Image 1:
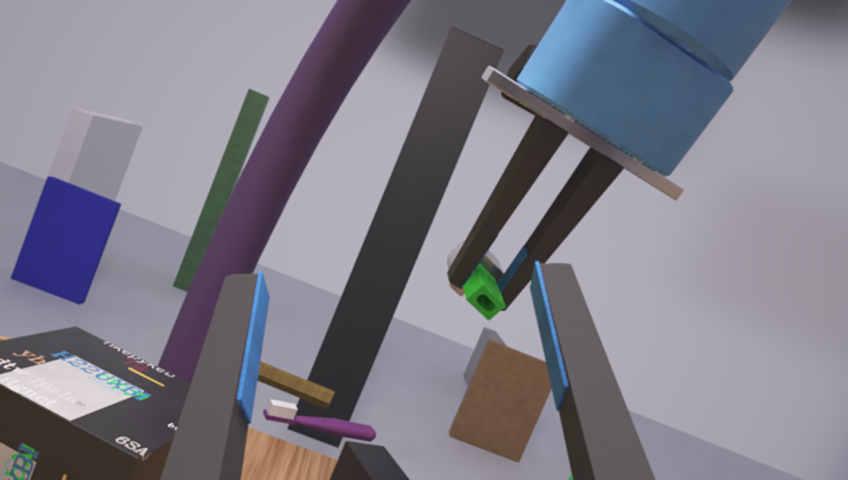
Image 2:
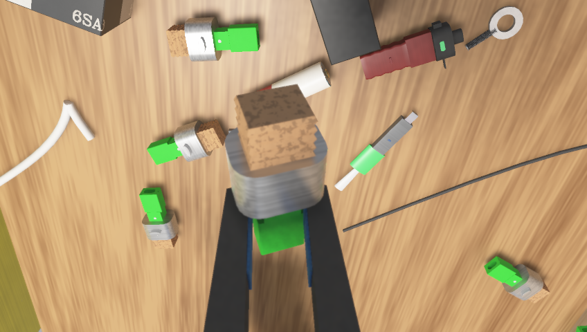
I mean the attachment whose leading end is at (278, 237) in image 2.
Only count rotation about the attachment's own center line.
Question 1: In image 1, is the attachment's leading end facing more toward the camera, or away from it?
toward
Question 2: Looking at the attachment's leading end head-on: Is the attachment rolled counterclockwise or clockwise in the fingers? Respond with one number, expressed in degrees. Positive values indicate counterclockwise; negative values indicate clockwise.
-15
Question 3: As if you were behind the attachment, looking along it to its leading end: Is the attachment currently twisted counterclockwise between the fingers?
yes
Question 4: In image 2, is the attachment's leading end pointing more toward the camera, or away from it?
away
